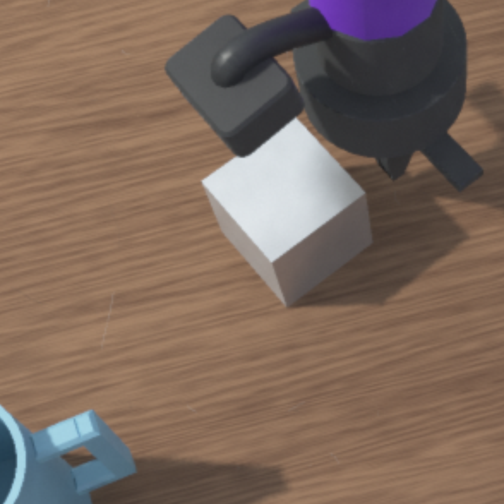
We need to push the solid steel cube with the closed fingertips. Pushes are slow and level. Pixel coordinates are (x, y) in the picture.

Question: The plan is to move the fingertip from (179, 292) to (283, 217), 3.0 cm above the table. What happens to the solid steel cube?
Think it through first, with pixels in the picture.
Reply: In the picture, it goes mostly right.
The center of mass is at (290, 213).
The push's line passes through the center of mass.
Pushing right, through the center of mass, slides it with almost no turn.
Answer: It slides along with almost no turn.
